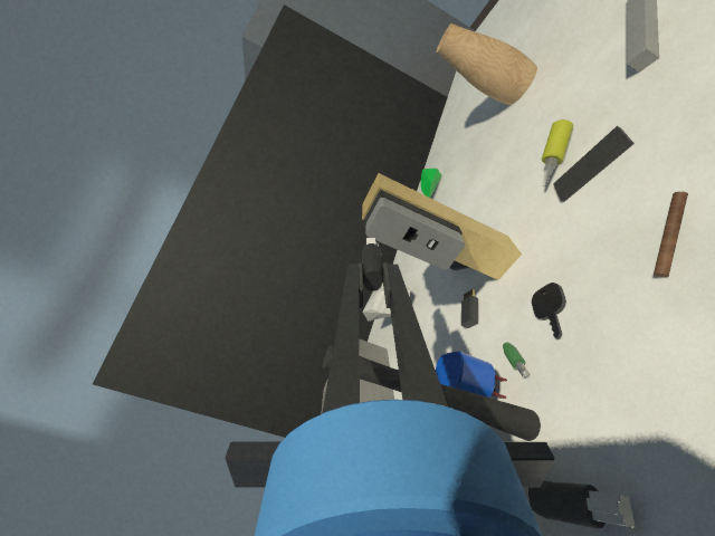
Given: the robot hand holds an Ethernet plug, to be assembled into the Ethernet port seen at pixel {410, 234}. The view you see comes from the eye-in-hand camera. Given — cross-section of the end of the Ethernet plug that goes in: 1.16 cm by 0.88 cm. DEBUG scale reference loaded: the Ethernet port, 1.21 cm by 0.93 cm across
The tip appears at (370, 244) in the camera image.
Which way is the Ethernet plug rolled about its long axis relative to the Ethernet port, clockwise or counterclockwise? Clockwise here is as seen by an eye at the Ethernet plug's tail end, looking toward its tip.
Counterclockwise

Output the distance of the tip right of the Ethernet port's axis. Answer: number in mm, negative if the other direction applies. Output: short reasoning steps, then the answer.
Tip at (370, 244), Ethernet port at (410, 234)
Gap along the axis ≈ 9.1 mm
Pushed straight in, it lands at (370, 239)
Its miss has a component of 39.8 px left
Scale that way ≈ 1.31 px/mm
Offset = 39.8 / 1.31 = 30.4 mm
Answer: -30.4

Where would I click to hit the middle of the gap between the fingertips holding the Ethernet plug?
(372, 271)

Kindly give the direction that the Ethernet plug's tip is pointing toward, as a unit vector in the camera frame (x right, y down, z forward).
[0.00, -0.50, 0.86]

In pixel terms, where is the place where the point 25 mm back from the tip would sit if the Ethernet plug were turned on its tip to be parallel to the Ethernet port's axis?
(370, 262)
